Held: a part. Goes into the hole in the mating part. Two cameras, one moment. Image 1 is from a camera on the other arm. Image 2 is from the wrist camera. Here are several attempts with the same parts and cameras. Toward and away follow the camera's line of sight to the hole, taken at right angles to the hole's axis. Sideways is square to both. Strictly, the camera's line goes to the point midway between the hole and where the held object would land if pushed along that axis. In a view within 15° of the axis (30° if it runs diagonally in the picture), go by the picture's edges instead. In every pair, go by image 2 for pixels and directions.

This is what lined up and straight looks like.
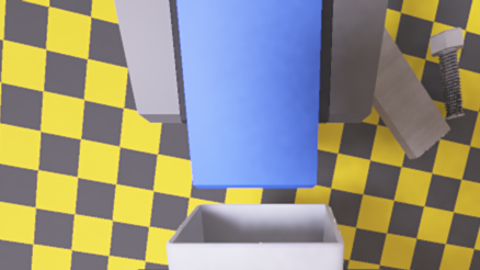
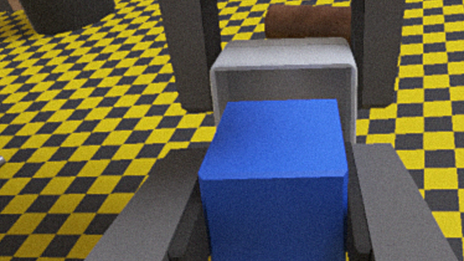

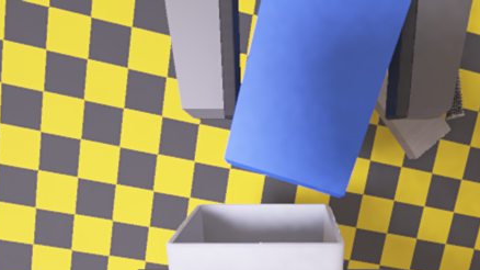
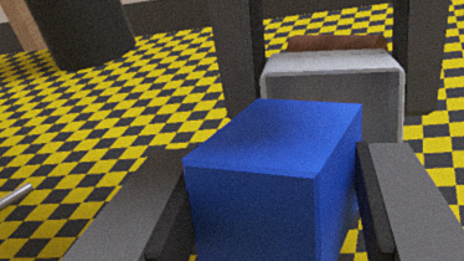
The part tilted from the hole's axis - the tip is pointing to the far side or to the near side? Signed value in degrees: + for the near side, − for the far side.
2

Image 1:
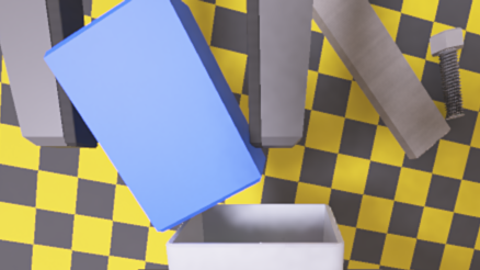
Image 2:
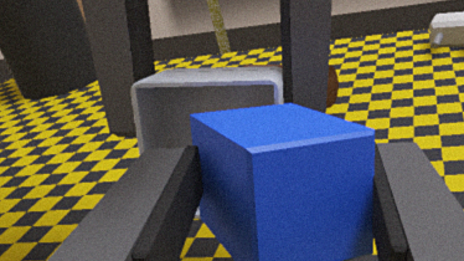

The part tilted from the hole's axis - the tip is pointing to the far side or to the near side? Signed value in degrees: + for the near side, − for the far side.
-16
